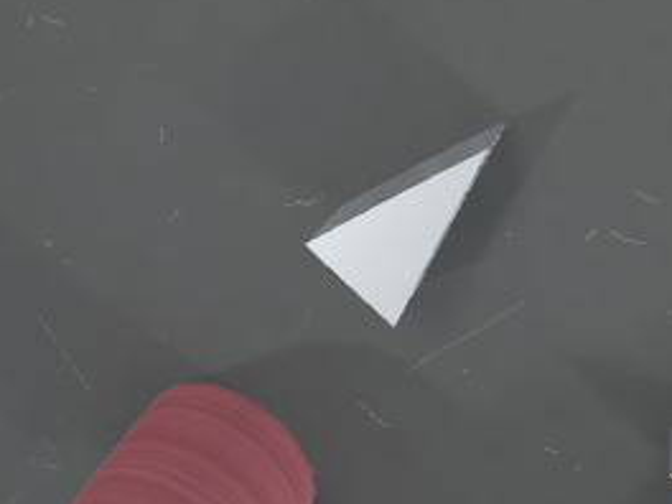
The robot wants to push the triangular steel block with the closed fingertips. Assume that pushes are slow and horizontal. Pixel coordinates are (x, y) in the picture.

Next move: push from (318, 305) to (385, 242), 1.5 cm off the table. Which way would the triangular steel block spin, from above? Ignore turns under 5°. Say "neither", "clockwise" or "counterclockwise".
neither
